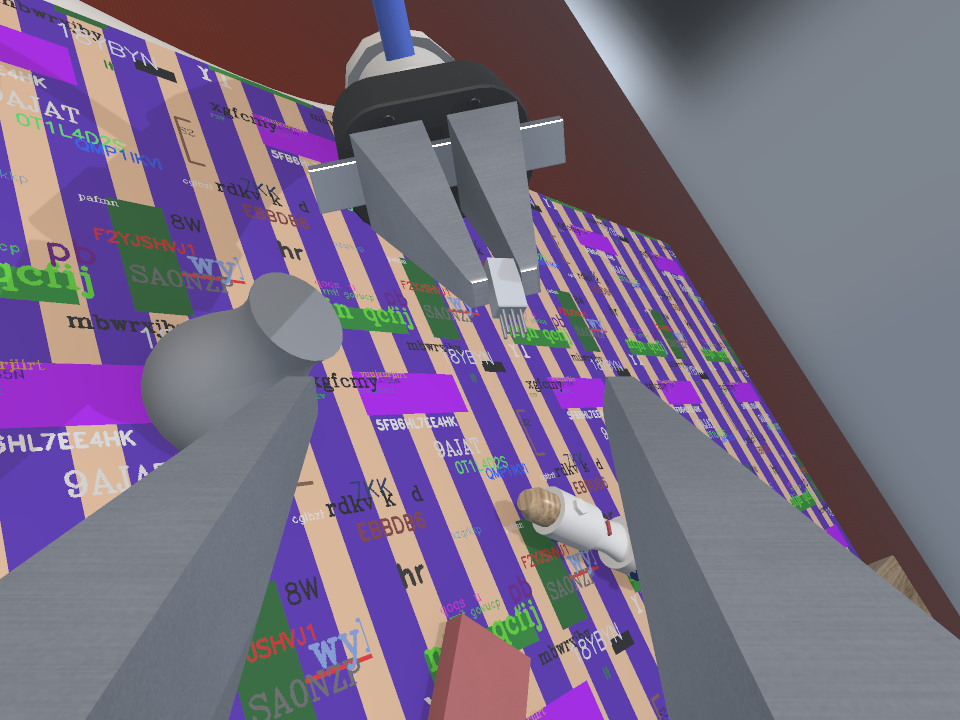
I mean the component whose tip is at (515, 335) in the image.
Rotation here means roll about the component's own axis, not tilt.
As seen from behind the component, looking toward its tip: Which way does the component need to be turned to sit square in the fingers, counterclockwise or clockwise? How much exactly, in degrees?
clockwise, 16.2°
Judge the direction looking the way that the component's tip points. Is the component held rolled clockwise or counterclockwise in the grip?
counterclockwise
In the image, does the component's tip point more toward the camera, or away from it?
toward
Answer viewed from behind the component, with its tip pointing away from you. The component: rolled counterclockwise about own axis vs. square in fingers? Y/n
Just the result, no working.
yes
